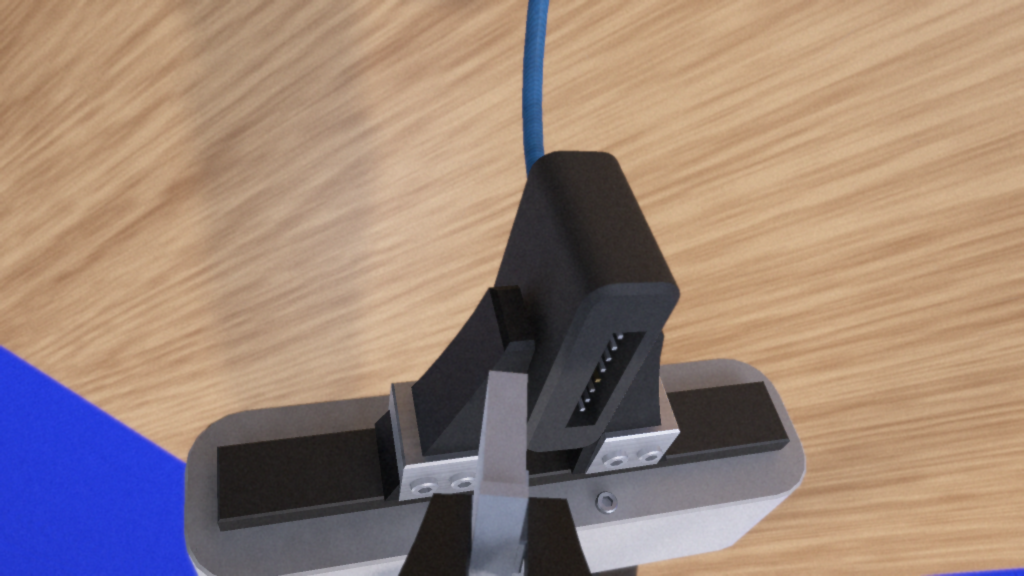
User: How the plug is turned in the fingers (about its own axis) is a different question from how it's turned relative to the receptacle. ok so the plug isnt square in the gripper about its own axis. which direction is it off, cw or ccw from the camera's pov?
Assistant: cw

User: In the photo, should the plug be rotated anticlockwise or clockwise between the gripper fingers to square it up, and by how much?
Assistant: It should be rotated 4° anticlockwise between the fingers.

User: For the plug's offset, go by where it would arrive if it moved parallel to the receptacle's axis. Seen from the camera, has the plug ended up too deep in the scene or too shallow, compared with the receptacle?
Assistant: Too shallow

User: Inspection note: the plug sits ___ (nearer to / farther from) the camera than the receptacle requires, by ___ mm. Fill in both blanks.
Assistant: Nearer to, 6.7 mm

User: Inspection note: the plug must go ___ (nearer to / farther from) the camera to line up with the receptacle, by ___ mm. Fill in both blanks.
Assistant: Farther from, 6.7 mm

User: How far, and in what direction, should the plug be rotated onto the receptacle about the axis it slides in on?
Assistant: 6 degrees clockwise

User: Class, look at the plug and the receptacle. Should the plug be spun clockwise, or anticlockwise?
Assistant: clockwise

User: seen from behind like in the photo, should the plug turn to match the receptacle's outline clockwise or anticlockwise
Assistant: clockwise

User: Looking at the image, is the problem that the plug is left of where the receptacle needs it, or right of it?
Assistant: It's left of it.

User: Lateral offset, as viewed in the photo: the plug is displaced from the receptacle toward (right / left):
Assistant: Left

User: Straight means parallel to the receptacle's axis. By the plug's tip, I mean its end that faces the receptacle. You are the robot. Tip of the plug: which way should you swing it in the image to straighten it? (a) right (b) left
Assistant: b

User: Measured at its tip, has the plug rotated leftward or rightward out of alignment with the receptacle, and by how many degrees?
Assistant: Rightward, 13°

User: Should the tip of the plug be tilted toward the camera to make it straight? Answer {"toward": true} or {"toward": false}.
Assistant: {"toward": true}

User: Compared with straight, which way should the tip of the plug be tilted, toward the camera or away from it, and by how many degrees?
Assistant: Toward the camera, 12°

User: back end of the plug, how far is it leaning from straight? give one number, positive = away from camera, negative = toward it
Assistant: -12°
